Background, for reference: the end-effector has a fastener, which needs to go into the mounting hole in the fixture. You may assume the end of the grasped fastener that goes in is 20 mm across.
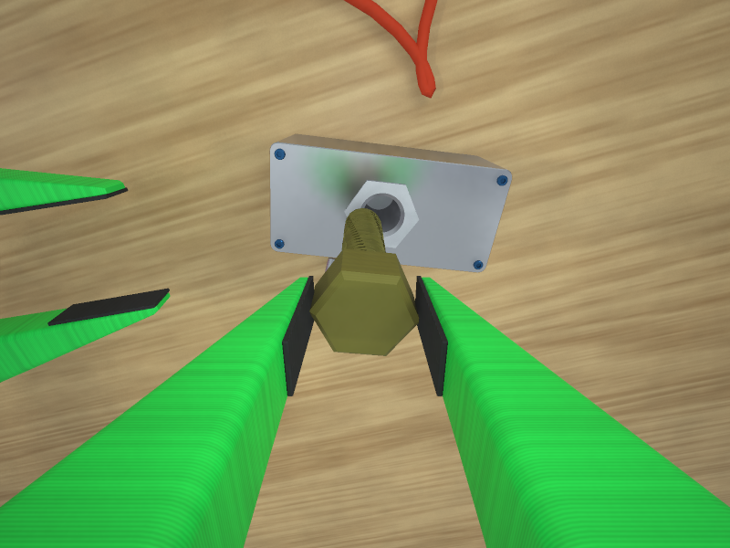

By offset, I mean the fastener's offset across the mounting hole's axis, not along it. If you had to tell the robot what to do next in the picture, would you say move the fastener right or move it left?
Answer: I'd say move it right.
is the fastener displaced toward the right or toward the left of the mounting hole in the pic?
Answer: toward the left
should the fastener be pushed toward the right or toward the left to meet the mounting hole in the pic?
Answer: toward the right
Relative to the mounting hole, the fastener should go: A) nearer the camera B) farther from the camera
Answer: A
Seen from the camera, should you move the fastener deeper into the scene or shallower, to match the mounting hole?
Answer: Shallower
